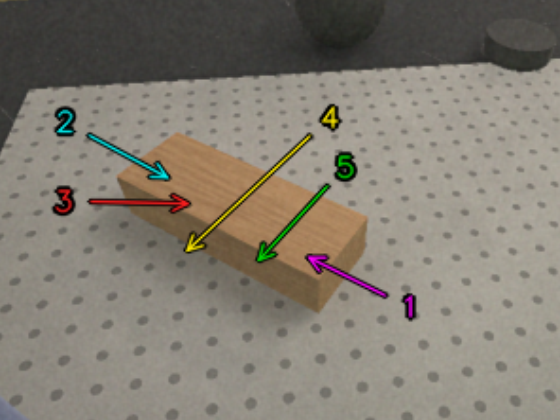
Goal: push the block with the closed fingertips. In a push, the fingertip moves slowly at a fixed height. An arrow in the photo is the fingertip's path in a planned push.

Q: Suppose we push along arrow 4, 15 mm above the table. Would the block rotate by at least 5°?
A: Yes
